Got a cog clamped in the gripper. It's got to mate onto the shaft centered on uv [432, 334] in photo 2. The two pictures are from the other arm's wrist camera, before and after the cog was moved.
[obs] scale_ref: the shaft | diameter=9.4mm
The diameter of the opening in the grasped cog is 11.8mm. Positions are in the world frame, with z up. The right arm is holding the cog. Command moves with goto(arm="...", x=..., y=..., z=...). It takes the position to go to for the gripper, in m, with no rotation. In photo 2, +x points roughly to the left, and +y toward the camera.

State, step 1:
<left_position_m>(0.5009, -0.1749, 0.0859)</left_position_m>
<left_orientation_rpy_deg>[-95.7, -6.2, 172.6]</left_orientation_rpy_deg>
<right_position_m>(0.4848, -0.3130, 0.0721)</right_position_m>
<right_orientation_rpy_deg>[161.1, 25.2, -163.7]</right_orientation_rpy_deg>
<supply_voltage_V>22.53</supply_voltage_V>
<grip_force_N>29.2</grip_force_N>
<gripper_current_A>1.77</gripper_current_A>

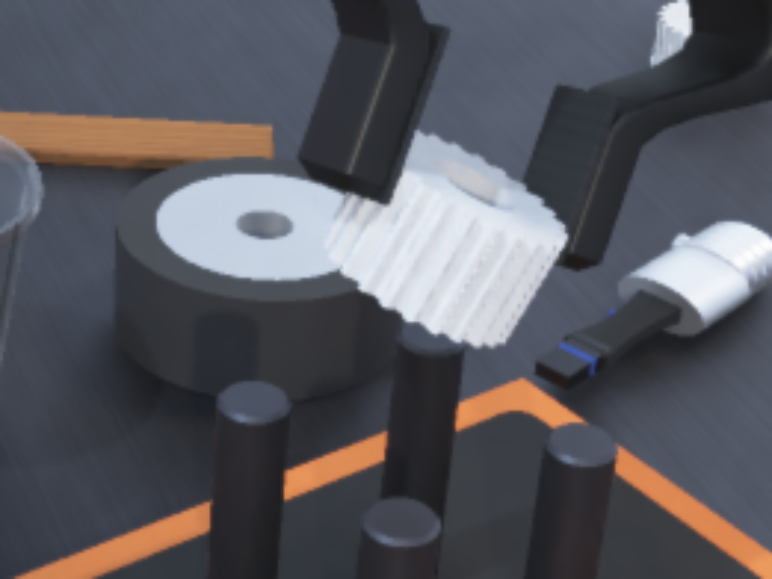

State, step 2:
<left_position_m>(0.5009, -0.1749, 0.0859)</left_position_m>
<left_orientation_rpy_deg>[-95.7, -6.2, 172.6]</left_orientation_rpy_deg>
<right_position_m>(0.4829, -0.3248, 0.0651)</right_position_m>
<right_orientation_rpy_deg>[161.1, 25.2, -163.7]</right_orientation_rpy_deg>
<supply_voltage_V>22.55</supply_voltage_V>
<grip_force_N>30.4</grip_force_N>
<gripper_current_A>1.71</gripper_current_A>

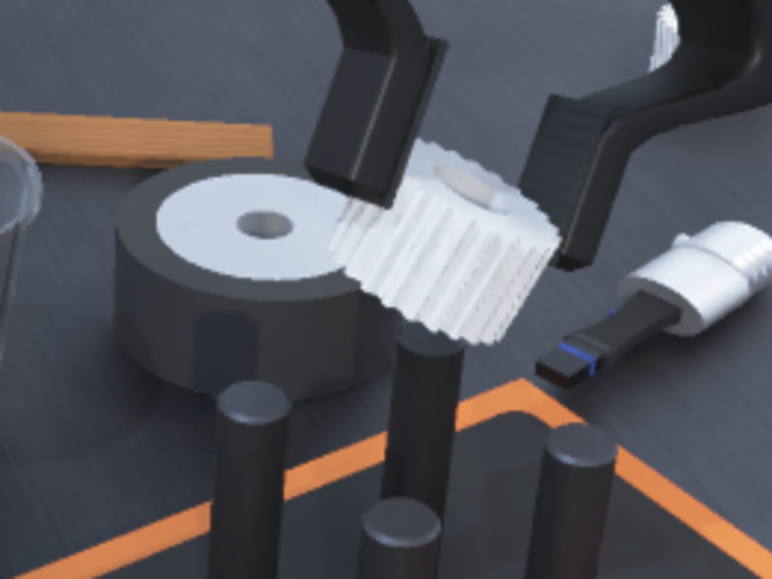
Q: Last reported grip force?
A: 30.4 N

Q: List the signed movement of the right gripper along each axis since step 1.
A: (-0.0019, -0.0118, -0.0070)
